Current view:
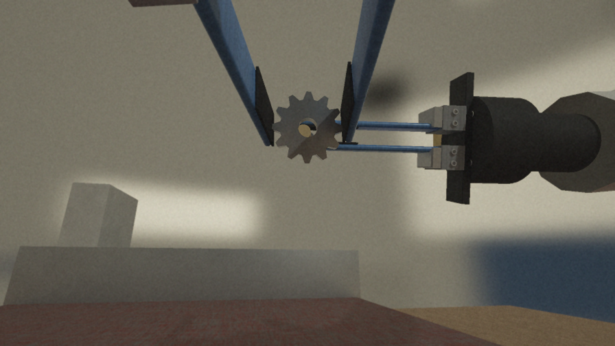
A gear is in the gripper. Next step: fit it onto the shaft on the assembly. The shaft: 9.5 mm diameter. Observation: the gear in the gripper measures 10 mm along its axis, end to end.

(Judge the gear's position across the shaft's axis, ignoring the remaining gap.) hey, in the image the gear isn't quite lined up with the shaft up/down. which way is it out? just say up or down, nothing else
down

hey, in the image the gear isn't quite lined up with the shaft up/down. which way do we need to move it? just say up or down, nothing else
up

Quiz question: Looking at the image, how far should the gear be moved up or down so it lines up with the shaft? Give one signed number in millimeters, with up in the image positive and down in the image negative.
+2.2 mm

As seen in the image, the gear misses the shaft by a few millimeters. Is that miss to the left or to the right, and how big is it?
To the right, 3.3 mm

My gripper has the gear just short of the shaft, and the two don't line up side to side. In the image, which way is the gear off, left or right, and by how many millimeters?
Right, 3.3 mm

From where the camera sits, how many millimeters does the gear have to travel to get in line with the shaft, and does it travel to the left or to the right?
3.3 mm, to the left
